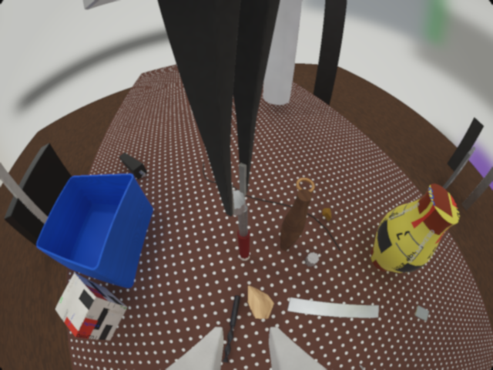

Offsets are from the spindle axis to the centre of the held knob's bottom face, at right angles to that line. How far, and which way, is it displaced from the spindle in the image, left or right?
4.7 mm left

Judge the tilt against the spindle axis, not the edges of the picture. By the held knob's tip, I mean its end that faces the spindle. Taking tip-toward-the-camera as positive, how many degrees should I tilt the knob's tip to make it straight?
12 degrees

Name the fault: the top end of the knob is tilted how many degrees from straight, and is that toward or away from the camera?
12 degrees toward the camera
